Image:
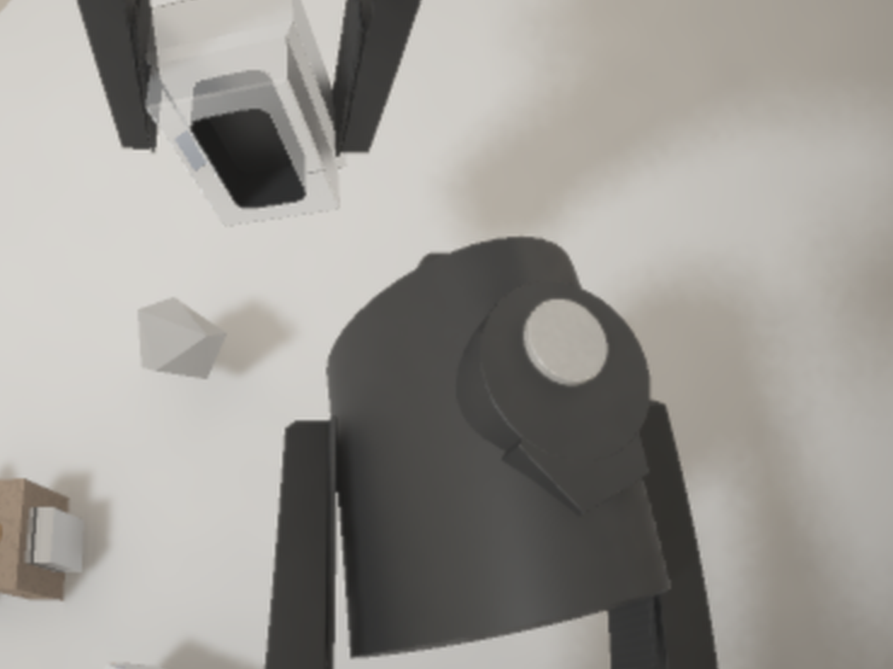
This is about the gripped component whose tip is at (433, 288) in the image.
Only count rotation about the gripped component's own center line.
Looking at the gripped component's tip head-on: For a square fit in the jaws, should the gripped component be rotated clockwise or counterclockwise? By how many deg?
Clockwise, 14°
